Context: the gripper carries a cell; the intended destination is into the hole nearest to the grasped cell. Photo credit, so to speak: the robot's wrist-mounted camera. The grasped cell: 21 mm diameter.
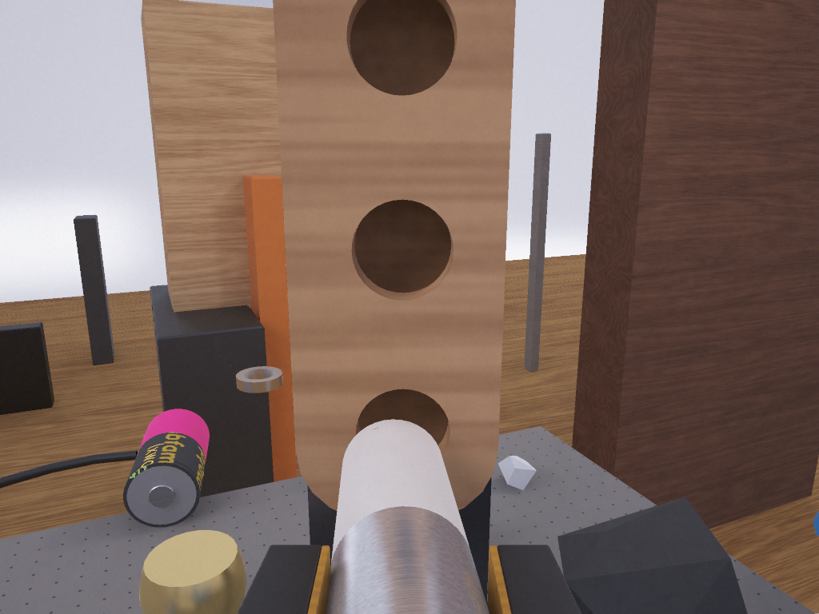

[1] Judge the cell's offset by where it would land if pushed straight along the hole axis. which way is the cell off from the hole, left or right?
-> left
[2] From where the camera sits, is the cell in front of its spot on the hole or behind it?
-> behind
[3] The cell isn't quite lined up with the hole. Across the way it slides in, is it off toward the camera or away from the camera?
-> away
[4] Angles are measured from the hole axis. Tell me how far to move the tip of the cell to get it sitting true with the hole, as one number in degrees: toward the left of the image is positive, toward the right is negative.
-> -3°
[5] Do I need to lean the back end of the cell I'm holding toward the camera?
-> No.
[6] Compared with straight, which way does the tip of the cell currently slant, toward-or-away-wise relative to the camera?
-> Away from the camera
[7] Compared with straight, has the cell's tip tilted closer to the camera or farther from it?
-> Farther from the camera.
